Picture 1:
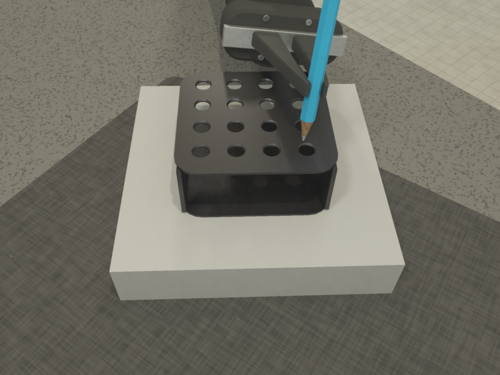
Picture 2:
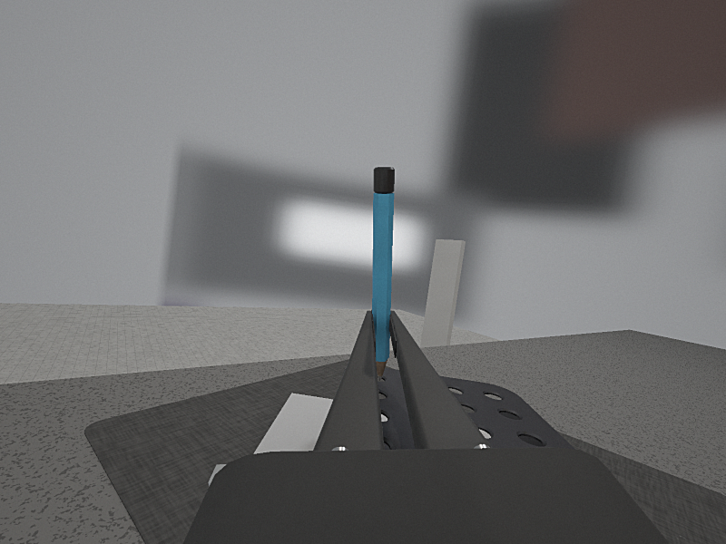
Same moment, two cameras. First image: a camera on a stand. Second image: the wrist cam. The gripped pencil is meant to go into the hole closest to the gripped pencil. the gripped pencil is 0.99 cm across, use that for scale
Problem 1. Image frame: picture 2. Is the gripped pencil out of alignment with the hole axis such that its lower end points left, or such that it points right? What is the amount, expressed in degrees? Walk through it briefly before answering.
Lower end at (380, 380)
50 mm back along its center line: (381, 300)
If it were straight, that would be at (392, 295)
The difference has a component of 9.5 px left
At about 1.82 px/mm, that's 9.5 / 1.82 = 5.2 mm
Its top leans asin(5.2 / 50) = 6° that way, so its lower end points right
=> right, 6 degrees

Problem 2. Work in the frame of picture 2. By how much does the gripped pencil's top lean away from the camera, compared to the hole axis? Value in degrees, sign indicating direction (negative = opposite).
-17

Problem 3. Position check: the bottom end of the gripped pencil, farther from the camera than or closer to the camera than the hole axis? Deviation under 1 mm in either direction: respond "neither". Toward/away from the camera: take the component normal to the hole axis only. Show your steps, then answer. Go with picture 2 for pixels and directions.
Picture 2: lower end at (380, 380), hole at (376, 377)
Picture 1: lower end at (303, 140), hole at (306, 149)
Let g be the gap along the axis, d the offset away from picture 2's camera, and s the offset to the right in picture 2
s ≈ 2.2 mm
In picture 2 it looks -1.2 mm out along the axis: 0.94 g + 0.34 d = -1.2
In picture 1 it looks 5.4 mm out along the axis: 0.71 g - 0.69 d - 0.11 s = 5.4
Solving: g = 1.2 mm, d = -6.9 mm
=> closer

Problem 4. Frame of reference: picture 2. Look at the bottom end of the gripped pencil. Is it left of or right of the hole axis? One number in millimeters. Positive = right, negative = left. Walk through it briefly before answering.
Lower end at (380, 380), hole at (376, 377)
Gap along the axis ≈ 1.2 mm
Pushed straight in, it lands at (379, 382)
Its miss has a component of 3.8 px right
Scale that way ≈ 1.7 px/mm
Offset = 3.8 / 1.7 = 2.2 mm
=> 2.2

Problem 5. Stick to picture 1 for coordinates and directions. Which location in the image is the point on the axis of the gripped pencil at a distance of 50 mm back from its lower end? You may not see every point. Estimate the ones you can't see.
(317, 68)

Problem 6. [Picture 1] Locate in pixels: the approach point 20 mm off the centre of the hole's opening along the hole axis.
(310, 126)

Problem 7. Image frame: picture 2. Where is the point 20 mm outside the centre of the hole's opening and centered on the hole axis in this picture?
(381, 344)

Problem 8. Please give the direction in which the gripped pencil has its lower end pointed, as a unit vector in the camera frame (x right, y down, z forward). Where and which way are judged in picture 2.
[0.00, 0.95, 0.32]

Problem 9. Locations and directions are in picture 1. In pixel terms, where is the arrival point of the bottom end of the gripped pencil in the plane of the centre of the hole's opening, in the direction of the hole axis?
(302, 141)
